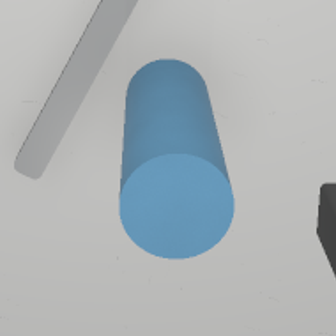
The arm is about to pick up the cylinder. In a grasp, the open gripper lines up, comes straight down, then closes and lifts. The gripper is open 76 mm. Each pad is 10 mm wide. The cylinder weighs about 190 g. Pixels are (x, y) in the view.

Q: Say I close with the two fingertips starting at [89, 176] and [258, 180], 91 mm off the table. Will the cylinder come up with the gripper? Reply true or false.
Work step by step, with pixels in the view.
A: Way in: clear.
The fingers overlap it by 25 mm from their tips.
Width at the pads: 47 mm
Once gripped, the pads press on it head-on.
Weight: about 190 g
Center of mass: [171, 143], 2 mm horizontally from the middle of where it's gripped
The pads can hold that.
Answer: true
